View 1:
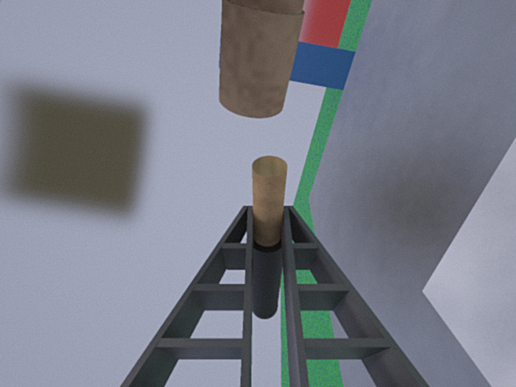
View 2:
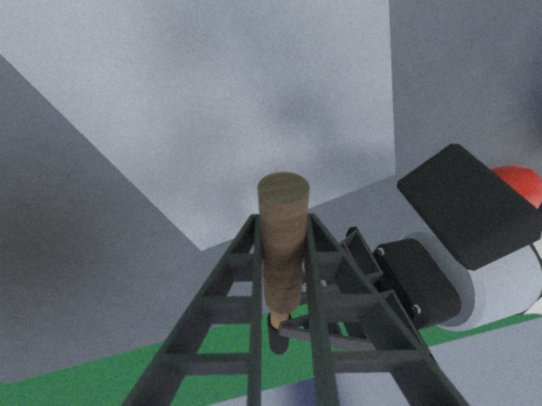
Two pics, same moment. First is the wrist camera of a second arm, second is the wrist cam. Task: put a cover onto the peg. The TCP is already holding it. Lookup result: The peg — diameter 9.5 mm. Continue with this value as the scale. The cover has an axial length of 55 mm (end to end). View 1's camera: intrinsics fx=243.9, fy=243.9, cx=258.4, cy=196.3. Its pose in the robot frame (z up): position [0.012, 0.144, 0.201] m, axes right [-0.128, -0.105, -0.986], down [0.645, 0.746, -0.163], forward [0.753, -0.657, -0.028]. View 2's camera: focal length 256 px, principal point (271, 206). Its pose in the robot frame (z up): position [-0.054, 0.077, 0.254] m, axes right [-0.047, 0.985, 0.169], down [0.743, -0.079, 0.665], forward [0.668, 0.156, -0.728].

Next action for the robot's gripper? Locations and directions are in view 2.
Tilt the cover's back end 9 degrees toward the viewer, pivoting on its leading end. Move the cover 1.0 mm to the left and 4.5 mm away from the viewer. Then push it straight on.
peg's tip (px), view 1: (269, 165)
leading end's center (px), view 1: (251, 102)
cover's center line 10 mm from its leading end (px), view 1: (257, 52)
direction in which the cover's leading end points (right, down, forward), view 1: [-0.15, 0.69, 0.71]
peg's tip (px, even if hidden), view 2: (280, 300)
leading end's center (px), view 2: (282, 297)
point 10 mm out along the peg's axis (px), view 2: (280, 292)
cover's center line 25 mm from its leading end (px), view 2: (282, 258)
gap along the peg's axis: 16.8 mm
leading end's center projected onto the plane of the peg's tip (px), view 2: (281, 310)
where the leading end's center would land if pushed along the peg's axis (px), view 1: (252, 164)
